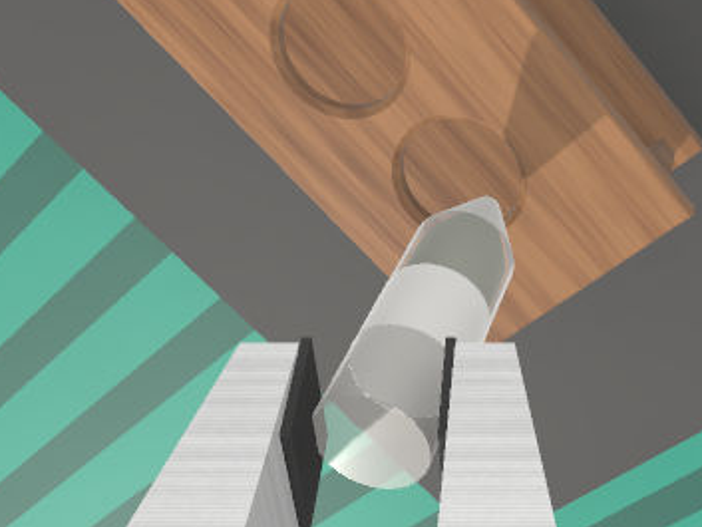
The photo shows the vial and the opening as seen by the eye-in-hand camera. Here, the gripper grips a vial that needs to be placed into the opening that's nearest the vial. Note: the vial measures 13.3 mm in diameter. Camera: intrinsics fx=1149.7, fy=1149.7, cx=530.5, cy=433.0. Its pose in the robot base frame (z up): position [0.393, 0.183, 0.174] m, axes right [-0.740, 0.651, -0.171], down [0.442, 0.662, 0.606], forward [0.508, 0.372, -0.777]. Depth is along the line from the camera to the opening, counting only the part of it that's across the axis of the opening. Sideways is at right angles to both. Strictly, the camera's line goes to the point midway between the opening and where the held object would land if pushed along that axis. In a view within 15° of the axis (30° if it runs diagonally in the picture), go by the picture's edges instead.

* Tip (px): (487, 207)
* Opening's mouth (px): (458, 180)
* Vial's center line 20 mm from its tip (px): (445, 292)
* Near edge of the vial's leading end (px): (492, 197)
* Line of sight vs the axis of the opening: 29 degrees
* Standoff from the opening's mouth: 2.0 mm
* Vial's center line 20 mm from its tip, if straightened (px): (454, 281)
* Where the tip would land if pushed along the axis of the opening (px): (490, 200)
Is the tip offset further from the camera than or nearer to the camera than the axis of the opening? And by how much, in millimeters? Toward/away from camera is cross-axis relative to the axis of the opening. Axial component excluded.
Further, 0.5 mm
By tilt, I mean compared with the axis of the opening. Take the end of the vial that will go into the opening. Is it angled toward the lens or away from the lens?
Toward the lens
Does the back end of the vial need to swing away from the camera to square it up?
No
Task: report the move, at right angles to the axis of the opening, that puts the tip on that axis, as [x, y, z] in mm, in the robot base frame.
[1.6, -4.8, 0.0]
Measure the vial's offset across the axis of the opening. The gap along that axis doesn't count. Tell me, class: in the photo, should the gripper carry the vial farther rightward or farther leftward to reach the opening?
It should carry it farther leftward.
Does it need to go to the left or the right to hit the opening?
left
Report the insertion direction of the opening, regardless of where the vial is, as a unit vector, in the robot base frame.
[0.00, 0.00, -1.00]
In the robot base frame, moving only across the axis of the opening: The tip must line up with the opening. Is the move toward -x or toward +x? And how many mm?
+x, 1.6 mm
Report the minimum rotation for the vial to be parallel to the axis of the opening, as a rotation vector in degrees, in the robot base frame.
[1, -6, 0]
